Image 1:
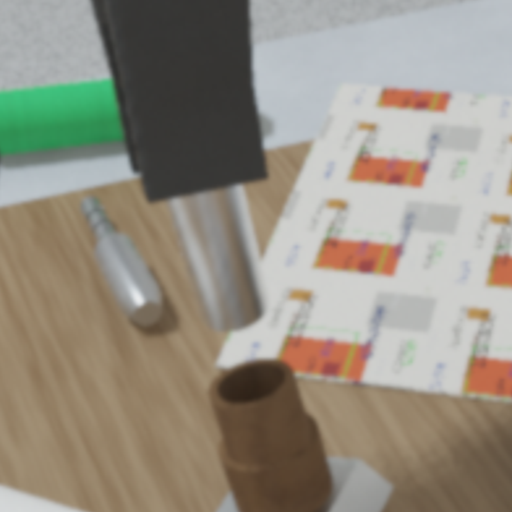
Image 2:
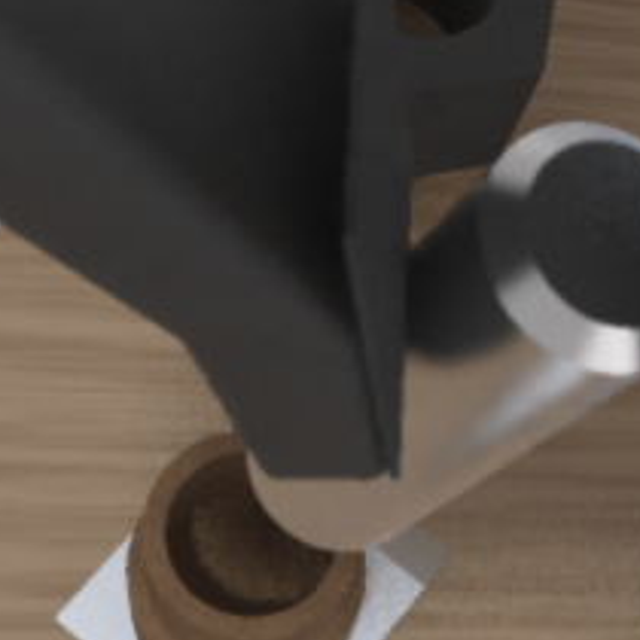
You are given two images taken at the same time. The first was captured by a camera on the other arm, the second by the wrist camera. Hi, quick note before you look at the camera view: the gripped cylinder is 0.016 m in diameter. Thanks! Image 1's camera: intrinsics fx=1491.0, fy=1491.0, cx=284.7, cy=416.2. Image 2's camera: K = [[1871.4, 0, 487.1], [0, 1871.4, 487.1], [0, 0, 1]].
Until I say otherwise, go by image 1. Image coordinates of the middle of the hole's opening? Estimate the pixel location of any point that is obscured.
[250, 382]
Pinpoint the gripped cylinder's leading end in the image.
[235, 312]
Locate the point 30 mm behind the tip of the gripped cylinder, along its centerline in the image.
[208, 209]
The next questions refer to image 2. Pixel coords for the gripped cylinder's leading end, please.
[331, 464]
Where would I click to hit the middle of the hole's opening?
[251, 532]
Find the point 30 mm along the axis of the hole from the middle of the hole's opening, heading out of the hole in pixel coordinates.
[262, 443]
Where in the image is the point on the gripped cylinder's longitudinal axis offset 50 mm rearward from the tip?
[589, 255]
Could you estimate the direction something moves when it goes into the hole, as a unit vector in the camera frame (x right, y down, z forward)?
[-0.15, 0.26, 0.95]
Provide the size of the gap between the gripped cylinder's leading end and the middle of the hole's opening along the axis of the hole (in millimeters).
22 mm
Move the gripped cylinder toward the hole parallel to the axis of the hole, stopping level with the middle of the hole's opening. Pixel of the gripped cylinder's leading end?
[315, 527]
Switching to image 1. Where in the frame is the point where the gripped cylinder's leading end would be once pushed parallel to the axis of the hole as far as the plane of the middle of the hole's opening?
[260, 394]
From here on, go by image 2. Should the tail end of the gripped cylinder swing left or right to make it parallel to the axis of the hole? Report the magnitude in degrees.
left, 14°
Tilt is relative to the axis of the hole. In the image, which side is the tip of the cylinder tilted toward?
Left
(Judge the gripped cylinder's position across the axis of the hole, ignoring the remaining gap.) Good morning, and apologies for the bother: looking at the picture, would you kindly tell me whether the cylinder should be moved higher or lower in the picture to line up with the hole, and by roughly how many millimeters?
Lower, by 1 mm
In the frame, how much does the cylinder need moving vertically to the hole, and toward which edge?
1 mm, toward the bottom edge
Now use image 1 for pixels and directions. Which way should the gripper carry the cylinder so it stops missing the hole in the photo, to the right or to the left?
It should carry it to the left.
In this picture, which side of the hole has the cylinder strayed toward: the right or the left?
It has strayed toward the right.
